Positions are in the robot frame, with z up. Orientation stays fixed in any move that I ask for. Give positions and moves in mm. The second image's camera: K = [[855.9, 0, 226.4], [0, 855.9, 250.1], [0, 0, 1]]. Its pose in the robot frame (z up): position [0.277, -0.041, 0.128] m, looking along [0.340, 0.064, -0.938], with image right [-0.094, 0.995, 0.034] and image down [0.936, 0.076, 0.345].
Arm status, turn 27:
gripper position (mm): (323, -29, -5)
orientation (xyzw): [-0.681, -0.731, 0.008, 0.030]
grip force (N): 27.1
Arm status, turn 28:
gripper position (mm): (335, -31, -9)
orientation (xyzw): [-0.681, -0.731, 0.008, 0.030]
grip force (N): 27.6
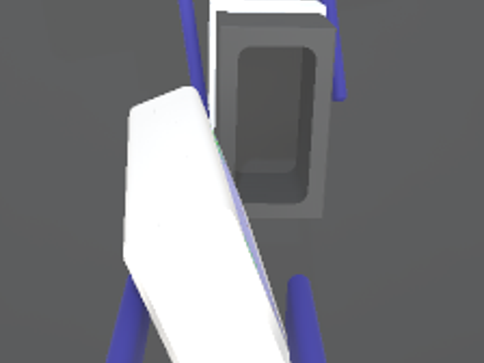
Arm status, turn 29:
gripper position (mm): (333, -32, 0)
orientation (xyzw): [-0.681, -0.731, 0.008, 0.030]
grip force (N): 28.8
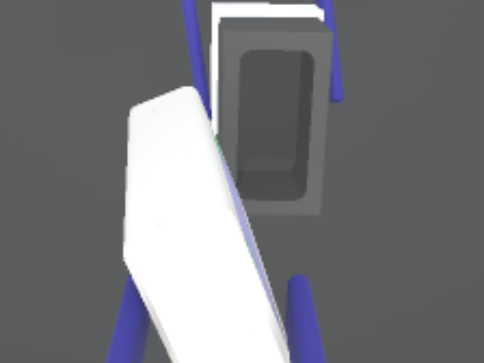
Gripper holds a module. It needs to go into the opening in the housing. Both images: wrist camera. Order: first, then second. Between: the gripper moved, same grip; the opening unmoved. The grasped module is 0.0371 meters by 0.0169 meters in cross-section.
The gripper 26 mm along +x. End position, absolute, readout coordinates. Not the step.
(359, -32, 0)

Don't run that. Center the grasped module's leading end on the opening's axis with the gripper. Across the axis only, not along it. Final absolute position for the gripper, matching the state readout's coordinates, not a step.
(325, -11, 0)
